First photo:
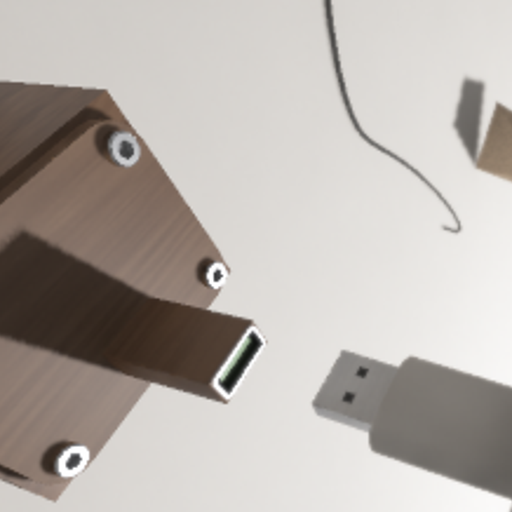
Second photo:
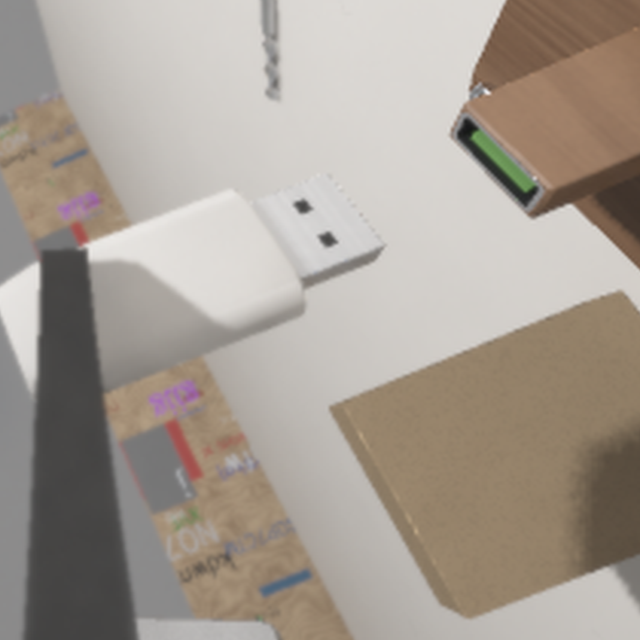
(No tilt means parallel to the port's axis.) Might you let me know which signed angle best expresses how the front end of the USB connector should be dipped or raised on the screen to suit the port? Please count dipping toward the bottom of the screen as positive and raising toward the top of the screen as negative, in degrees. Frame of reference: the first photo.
+3°

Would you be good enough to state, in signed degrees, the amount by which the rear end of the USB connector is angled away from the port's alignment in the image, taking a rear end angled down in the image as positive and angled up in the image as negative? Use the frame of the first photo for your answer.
+3°

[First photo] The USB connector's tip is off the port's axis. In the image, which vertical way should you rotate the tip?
Down

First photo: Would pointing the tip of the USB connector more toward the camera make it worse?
Yes

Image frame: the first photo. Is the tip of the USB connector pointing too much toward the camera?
Yes
